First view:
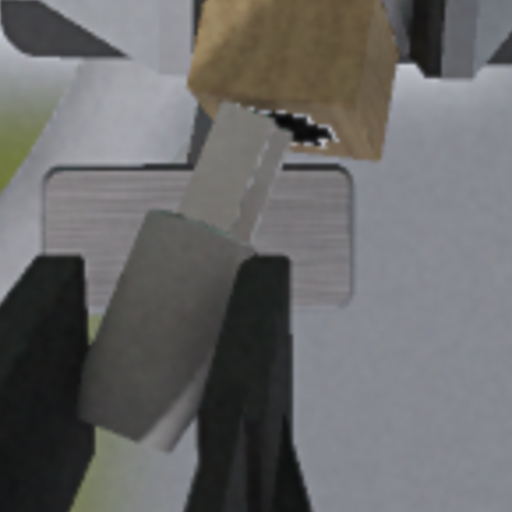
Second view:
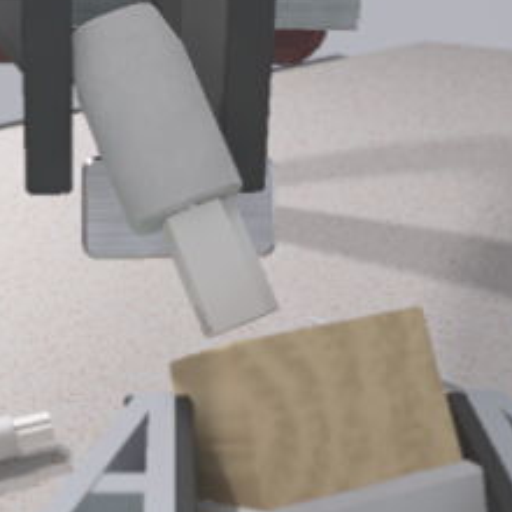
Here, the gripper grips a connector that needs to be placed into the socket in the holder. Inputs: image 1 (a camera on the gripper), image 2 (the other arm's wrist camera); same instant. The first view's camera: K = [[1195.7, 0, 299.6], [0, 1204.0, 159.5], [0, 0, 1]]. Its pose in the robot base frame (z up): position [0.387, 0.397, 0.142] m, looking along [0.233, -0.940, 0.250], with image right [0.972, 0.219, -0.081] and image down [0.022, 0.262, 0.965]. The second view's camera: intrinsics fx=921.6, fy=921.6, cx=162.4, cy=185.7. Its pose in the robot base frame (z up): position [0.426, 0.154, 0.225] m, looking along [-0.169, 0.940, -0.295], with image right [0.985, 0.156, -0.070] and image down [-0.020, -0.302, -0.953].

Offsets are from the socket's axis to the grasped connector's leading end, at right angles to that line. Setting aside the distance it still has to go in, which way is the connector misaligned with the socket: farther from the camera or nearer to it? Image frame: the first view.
Nearer

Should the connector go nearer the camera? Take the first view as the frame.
No

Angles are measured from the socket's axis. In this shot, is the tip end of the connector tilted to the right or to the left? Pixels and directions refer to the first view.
It's tilted to the right.

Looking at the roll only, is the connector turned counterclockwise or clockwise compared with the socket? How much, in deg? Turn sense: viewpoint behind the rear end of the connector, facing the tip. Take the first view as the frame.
clockwise, 13 degrees

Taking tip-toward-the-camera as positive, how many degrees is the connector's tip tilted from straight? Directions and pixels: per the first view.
3 degrees

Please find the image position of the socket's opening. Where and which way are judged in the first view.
(287, 128)

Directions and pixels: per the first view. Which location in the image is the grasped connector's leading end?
(250, 121)

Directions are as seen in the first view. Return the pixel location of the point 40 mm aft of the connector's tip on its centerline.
(125, 430)

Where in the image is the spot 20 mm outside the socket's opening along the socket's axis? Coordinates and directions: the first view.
(259, 277)

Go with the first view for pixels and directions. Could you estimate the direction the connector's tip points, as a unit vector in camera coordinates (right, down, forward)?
[0.36, -0.91, 0.22]

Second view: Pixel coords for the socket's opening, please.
(285, 335)

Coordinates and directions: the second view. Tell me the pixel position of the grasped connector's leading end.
(235, 327)

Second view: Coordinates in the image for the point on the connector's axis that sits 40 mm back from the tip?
(113, 33)

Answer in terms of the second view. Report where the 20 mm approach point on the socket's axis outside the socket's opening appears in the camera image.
(246, 165)

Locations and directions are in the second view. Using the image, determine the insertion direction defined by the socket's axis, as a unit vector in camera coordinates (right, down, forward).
[0.20, 0.96, -0.21]

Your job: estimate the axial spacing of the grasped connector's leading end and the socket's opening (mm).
2 mm

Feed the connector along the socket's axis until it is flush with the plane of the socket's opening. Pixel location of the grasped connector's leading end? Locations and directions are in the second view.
(239, 346)

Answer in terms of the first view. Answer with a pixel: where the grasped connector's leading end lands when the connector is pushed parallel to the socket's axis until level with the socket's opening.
(254, 103)

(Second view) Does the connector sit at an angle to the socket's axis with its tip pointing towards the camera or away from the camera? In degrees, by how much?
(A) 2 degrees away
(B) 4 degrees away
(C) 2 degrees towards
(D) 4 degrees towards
B

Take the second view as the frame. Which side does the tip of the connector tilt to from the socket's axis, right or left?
right

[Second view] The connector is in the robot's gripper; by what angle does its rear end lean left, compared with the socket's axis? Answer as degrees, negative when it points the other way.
10
